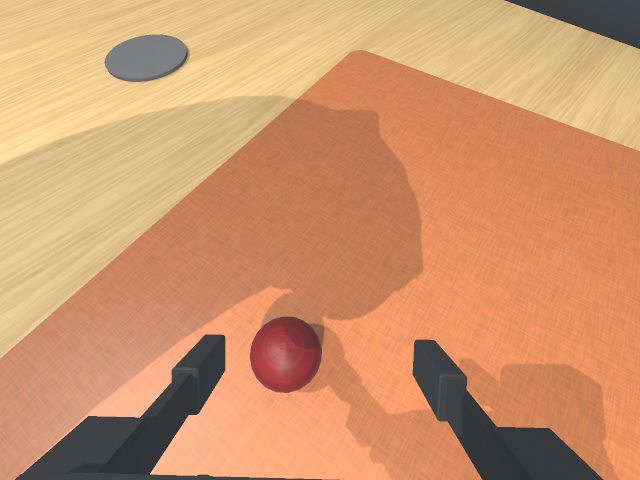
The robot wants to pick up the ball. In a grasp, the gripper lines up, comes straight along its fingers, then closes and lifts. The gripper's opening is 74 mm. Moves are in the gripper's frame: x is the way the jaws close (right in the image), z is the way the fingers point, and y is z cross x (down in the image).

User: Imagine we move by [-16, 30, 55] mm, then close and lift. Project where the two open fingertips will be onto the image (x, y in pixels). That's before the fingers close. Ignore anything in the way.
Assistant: [230, 357] and [355, 360]

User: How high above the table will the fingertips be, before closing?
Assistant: 26 mm

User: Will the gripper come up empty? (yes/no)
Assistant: no
